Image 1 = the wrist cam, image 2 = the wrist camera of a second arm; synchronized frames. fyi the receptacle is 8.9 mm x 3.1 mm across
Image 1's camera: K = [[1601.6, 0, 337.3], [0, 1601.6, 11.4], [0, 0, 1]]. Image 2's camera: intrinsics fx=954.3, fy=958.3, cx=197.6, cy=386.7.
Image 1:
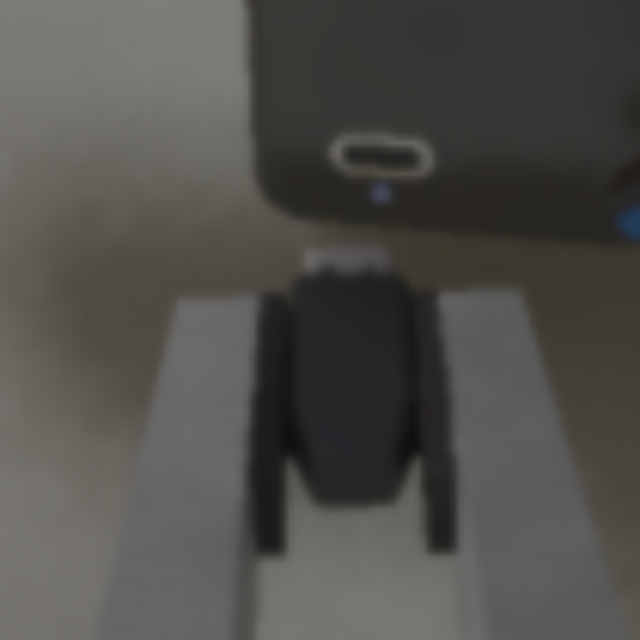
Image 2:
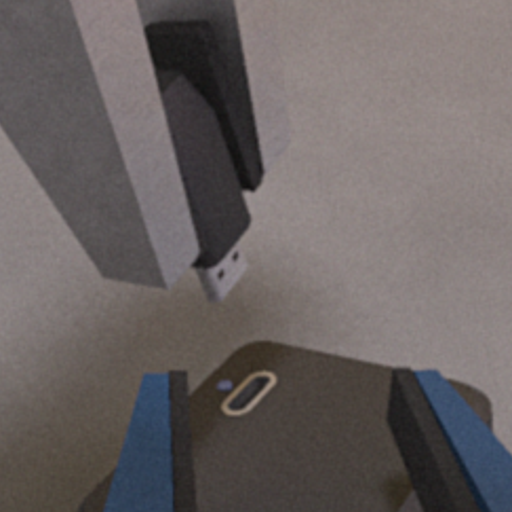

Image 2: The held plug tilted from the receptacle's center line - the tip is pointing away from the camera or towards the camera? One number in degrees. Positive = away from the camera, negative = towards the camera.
7
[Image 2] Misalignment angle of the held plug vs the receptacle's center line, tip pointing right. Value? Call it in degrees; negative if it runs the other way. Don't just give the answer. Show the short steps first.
Tip at (228, 283)
20 mm back along its center line: (178, 156)
If it were straight, that would be at (194, 141)
The difference has a component of 19.4 px left
At about 8.32 px/mm, that's 19.4 / 8.32 = 2.3 mm
Its rear end leans asin(2.3 / 20) = 7° that way, so its tip points right
Final answer: 7
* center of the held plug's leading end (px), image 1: (348, 257)
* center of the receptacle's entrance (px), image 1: (382, 156)
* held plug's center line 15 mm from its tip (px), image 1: (351, 362)
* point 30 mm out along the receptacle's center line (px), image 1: (334, 342)
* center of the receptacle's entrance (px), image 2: (249, 393)
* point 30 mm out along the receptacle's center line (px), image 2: (204, 202)
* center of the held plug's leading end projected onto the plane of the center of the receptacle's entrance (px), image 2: (253, 390)
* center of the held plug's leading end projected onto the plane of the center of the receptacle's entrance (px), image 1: (375, 154)
